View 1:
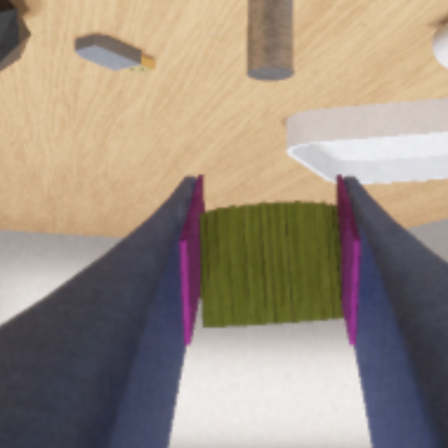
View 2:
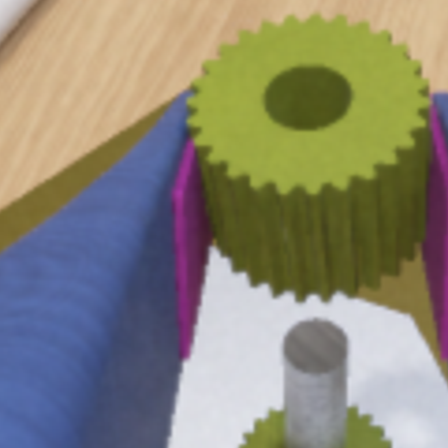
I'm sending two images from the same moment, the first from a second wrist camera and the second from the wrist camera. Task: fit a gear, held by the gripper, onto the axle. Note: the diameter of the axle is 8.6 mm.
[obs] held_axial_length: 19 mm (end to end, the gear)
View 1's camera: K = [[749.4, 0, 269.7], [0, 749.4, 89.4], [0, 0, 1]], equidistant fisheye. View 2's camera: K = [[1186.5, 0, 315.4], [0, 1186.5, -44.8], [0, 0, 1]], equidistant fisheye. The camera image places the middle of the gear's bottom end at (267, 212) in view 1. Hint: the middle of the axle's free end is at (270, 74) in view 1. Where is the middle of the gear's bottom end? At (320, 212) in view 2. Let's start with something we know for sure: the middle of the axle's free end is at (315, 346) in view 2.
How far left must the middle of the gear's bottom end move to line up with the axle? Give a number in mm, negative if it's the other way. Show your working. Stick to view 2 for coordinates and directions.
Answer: Leading end at (320, 212), axle at (315, 346)
Gap along the axis ≈ 24.6 mm
Pushed straight on, it lands at (320, 327)
Its miss has a component of 4.2 px right
Scale that way ≈ 7.83 px/mm
Offset = 4.2 / 7.83 = 0.5 mm
So: +0.5
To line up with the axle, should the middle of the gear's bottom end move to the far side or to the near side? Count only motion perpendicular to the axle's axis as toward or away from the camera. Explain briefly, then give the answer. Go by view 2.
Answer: View 2: leading end at (320, 212), axle at (315, 346)
View 1: leading end at (267, 212), axle at (270, 74)
Let g be the gap along the axis, d the offset away from view 2's camera, and s the offset to the right in view 2
s ≈ 0.5 mm
In view 2 it looks 15.1 mm out along the axis: 0.52 g + 0.85 d = 15.1
In view 1 it looks 24.3 mm out along the axis: 0.95 g + 0.3 d = 24.3
Solving: g = 24.8 mm, d = 2.6 mm
So: Near side
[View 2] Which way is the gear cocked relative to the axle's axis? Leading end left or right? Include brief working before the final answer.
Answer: Leading end at (320, 212)
10 mm back along its center line: (314, 156)
If it were straight, that would be at (320, 155)
The difference has a component of 6.4 px left
At about 9.39 px/mm, that's 6.4 / 9.39 = 0.7 mm
Its rear end leans asin(0.7 / 10) = 4° that way, so its leading end points right
So: Right
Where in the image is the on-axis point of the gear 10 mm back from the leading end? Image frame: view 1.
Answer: (271, 269)
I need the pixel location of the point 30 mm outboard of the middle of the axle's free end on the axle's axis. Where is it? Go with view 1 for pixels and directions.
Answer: (270, 242)
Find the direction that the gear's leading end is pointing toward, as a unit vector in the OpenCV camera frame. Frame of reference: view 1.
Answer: [-0.07, -0.95, 0.30]
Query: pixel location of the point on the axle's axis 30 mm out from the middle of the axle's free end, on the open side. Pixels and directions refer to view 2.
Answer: (315, 202)
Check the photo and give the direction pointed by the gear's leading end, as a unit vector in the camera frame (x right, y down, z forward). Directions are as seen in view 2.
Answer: [0.07, 0.75, 0.65]
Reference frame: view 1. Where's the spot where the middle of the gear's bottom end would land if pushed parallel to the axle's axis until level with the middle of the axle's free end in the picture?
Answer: (267, 78)
